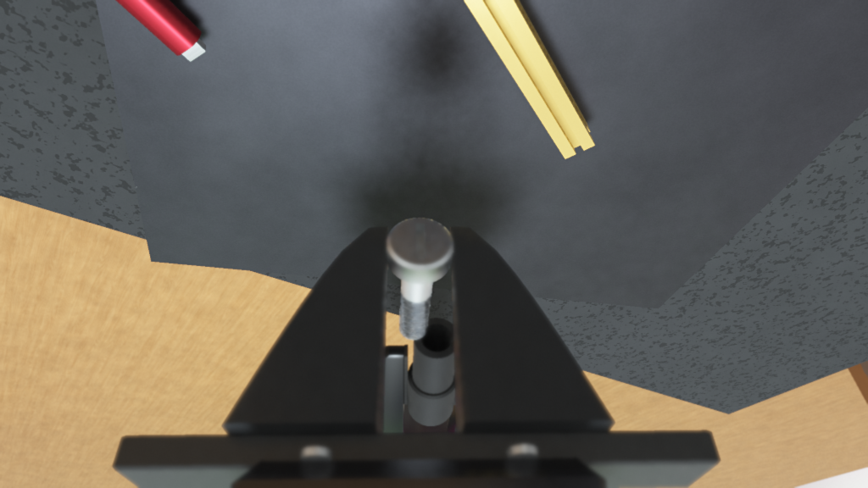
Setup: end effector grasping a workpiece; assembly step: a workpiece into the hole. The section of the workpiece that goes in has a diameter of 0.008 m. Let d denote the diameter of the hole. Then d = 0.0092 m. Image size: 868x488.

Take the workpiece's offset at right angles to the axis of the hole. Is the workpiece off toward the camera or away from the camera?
toward the camera
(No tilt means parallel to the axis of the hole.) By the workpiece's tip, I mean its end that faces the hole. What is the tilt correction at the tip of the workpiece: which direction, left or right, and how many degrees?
Right, 2°
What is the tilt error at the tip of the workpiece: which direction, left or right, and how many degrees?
Left, 2°
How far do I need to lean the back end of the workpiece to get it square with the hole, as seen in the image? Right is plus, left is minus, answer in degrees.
-2°
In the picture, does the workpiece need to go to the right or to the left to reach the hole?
It needs to go to the right.
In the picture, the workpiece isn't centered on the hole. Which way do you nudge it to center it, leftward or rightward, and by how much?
Rightward, 7 mm
